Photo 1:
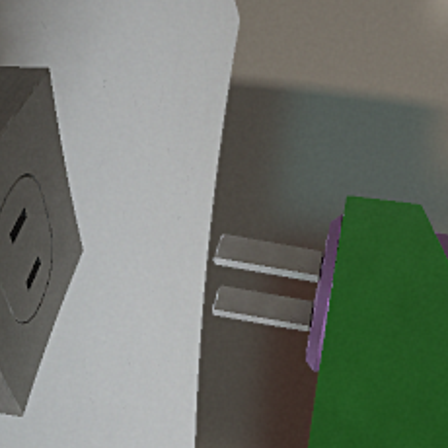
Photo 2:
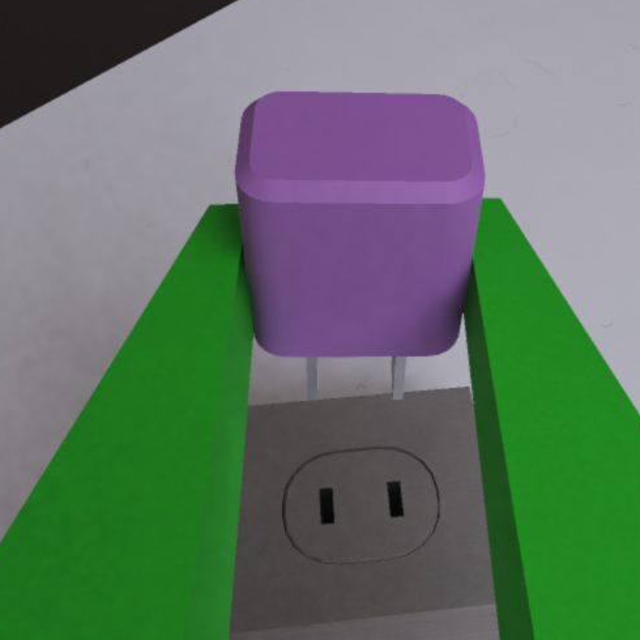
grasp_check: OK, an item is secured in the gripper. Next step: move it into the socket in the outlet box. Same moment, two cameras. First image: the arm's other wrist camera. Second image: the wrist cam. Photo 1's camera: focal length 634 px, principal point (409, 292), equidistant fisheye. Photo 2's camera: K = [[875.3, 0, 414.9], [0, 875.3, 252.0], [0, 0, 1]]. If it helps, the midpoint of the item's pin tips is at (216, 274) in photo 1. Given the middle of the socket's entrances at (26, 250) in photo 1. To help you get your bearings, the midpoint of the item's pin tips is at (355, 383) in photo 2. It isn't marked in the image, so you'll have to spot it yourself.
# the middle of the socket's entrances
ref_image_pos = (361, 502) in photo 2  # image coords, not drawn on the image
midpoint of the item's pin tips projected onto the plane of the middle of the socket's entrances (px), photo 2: (361, 508)
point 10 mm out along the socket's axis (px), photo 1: (72, 254)
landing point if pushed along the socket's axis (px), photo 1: (23, 255)

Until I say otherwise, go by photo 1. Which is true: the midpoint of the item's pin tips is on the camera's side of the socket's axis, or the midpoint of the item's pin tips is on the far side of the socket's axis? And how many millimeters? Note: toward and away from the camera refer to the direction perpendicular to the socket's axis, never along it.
camera's side, 0.9 mm

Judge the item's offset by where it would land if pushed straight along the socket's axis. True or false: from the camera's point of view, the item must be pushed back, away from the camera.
True
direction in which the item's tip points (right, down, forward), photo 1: [-0.97, -0.17, -0.16]
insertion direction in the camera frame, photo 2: [-0.02, 0.71, 0.70]
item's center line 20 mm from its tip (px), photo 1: (325, 294)

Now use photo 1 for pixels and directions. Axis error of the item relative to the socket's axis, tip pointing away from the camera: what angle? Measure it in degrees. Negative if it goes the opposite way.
+1

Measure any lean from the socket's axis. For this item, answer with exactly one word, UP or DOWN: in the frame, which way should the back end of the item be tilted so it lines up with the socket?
UP

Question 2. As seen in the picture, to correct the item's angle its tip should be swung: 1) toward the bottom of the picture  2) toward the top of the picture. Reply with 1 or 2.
1

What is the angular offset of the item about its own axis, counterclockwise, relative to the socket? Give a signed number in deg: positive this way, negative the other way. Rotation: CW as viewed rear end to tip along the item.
-4
